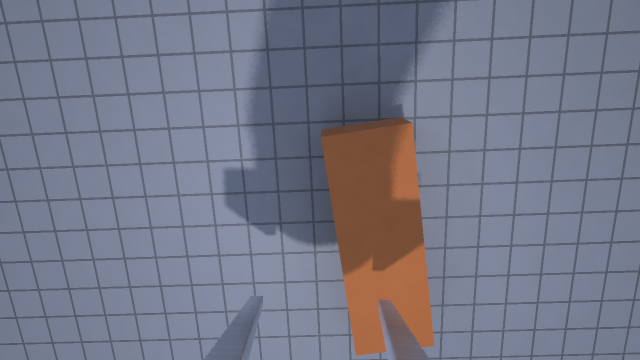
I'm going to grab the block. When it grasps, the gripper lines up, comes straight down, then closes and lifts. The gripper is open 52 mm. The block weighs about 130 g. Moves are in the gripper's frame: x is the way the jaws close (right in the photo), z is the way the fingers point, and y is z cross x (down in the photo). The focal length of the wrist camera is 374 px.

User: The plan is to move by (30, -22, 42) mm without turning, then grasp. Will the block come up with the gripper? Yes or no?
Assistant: Yes

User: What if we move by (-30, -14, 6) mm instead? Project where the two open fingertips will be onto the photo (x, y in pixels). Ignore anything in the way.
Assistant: (200, 263) and (313, 266)

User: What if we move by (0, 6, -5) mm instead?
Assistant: (261, 318) and (378, 322)
